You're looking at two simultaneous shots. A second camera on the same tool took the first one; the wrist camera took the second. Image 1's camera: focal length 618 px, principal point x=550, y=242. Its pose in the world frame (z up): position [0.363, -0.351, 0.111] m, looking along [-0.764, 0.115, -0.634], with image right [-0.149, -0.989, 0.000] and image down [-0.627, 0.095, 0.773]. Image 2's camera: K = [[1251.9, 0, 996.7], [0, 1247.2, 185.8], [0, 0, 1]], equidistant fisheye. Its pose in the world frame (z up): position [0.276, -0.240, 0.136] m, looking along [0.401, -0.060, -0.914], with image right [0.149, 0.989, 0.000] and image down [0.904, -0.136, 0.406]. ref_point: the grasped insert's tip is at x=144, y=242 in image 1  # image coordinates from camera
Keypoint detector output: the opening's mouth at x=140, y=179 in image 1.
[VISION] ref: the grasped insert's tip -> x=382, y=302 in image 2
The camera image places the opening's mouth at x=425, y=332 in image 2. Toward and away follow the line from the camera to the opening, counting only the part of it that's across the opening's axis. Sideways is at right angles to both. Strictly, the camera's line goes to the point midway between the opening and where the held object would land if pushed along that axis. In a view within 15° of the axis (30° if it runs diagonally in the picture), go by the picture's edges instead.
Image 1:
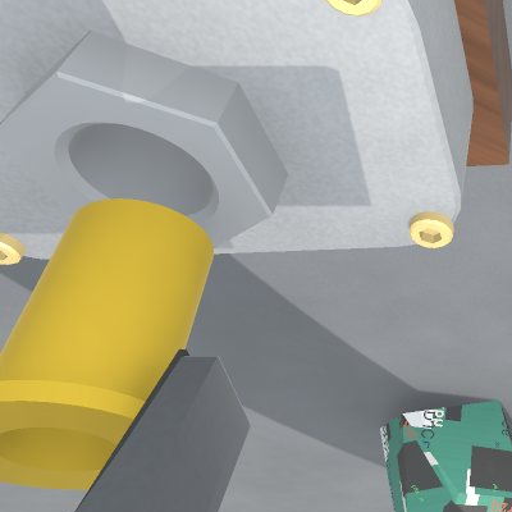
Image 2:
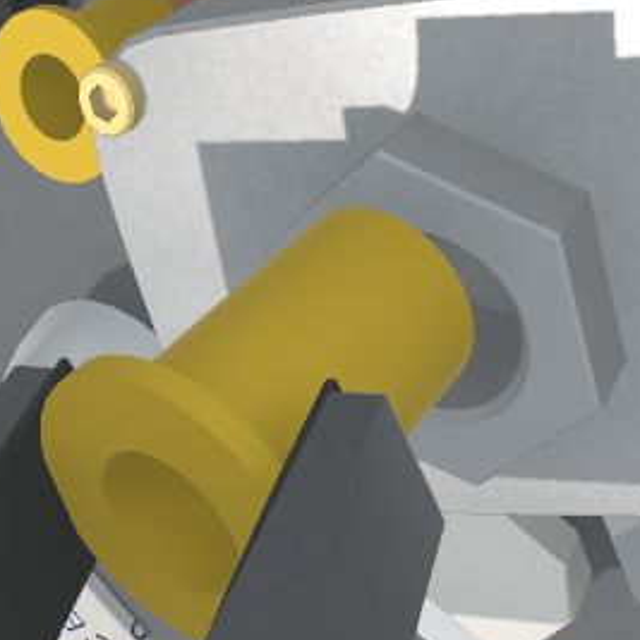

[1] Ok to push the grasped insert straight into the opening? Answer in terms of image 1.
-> Not yet. Swing the grasped insert's back end 4.2° left and 5.0° to the far side, pivoting on its tip. Move the grasped insert 3.8 mm left and 4.3 mm to the near side. Then push it straight in.
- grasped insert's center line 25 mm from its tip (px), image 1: x=67, y=431
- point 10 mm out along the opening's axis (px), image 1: x=103, y=241
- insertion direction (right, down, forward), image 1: [0.00, -0.77, 0.63]
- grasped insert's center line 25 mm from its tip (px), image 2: x=187, y=505
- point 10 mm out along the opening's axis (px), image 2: x=375, y=400
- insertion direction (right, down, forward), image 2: [0.00, -0.41, 0.91]
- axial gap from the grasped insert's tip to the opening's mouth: 5.5 mm
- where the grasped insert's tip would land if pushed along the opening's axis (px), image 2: x=411, y=268
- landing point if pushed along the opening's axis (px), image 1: x=162, y=210
